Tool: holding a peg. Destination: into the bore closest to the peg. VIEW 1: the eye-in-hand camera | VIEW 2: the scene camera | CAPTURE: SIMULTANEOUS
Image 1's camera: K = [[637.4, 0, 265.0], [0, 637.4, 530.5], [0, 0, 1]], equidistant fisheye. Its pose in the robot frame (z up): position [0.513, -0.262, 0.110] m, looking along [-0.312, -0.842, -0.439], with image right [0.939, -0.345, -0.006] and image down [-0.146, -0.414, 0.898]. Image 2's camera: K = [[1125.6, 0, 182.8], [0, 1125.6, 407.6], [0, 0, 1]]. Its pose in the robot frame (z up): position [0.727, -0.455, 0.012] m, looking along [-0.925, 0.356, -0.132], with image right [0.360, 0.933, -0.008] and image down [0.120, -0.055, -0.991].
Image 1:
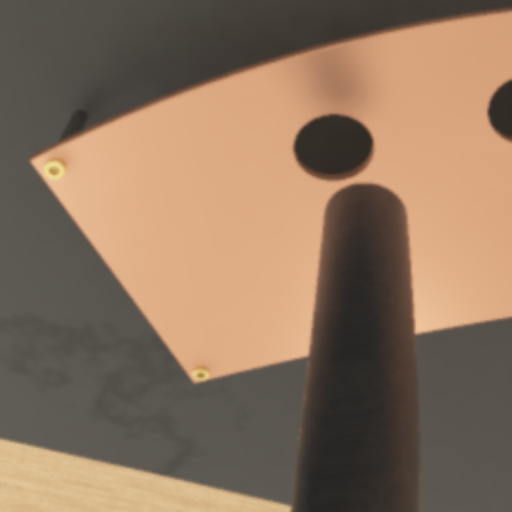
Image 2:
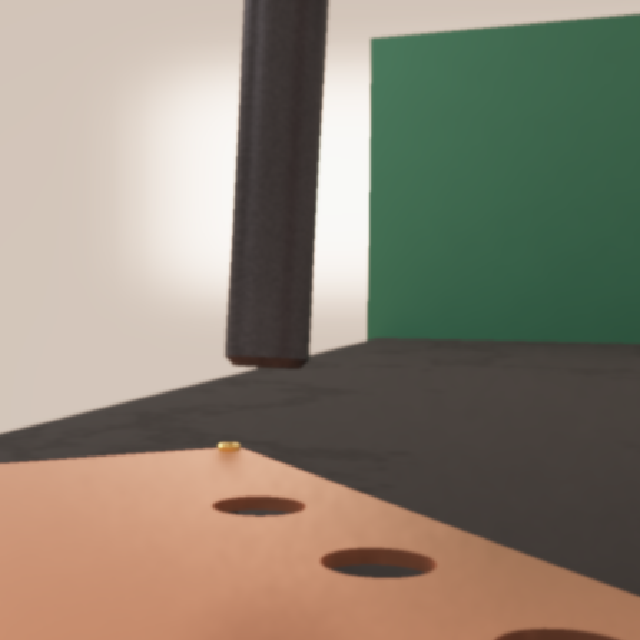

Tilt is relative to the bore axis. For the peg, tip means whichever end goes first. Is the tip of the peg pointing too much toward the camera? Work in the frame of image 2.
Yes
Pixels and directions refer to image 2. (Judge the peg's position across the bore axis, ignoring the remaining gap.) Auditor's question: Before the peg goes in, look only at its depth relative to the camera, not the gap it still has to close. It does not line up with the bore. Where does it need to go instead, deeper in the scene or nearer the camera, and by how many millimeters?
Deeper in the scene, 4.7 mm
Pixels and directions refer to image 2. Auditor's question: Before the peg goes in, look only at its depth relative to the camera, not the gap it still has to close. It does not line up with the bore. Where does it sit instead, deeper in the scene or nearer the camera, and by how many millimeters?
Nearer the camera, 4.7 mm
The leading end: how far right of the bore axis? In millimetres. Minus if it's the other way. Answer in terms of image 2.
1.6
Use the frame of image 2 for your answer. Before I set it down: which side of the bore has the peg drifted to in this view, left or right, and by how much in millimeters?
Right, 1.6 millimeters
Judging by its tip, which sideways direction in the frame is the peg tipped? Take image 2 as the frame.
Left
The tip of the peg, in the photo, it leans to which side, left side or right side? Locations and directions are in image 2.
left
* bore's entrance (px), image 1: (334, 148)
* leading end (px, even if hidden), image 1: (365, 213)
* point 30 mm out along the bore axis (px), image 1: (343, 211)
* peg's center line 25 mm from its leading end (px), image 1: (364, 277)
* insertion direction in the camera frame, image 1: [0.01, -0.90, 0.44]
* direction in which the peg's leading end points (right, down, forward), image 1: [0.12, -0.86, 0.49]
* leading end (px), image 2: (266, 367)
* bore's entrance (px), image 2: (259, 505)
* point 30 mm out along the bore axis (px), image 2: (259, 374)
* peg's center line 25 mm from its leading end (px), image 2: (272, 253)
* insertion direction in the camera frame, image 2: [0.01, 0.99, 0.13]
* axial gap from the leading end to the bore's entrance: 32.2 mm
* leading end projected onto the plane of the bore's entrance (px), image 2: (266, 510)
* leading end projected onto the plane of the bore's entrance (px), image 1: (352, 145)
